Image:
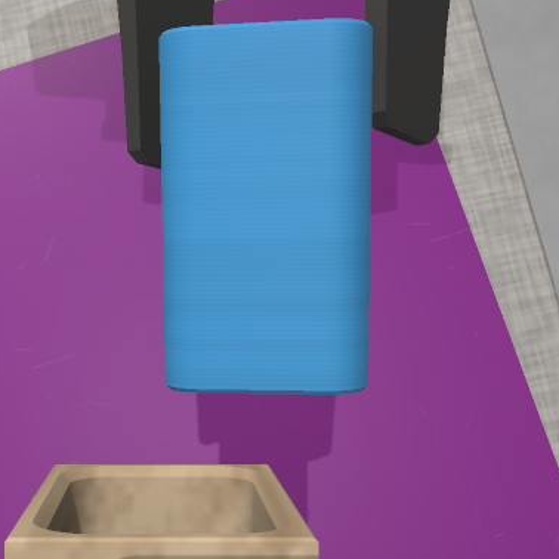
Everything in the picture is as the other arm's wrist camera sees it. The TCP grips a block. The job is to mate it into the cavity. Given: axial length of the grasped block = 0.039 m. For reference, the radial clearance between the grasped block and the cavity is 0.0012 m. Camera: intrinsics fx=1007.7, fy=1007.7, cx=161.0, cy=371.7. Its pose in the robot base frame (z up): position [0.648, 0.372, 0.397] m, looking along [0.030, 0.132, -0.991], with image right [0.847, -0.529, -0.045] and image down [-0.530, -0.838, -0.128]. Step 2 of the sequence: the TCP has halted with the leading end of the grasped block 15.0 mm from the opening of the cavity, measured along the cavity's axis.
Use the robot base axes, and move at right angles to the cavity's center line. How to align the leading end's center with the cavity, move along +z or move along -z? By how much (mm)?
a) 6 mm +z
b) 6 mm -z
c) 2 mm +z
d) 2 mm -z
a

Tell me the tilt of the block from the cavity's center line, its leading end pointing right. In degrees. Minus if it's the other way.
0.8

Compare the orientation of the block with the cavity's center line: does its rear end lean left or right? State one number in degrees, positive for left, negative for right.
0.8

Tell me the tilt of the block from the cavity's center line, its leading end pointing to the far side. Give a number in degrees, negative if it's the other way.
4.7

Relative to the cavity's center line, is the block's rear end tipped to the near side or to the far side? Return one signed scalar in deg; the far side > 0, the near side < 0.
-4.7

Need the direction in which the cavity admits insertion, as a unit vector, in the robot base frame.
[-0.53, -0.83, -0.20]

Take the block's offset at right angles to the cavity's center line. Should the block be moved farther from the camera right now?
No

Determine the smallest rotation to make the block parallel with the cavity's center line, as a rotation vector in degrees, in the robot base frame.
[-4, 3, -1]

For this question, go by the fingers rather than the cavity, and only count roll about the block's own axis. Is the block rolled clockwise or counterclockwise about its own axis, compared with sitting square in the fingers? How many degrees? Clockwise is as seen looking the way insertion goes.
Counterclockwise, 27.9°

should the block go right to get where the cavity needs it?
no

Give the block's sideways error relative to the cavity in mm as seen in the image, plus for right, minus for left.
+14 mm

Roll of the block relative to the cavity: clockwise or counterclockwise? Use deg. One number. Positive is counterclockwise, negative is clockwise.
-10.8

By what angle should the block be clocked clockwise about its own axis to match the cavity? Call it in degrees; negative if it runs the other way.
-10.8

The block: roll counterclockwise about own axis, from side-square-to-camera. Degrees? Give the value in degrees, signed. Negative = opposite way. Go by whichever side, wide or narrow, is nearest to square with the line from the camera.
-4.4
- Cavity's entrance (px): (161, 494)
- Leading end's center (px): (274, 368)
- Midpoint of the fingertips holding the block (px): (275, 154)
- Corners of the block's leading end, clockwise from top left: (163, 392), (209, 349), (361, 350), (363, 395)
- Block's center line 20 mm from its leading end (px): (274, 208)
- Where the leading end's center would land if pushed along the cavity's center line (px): (273, 486)
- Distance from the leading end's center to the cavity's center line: 15 mm
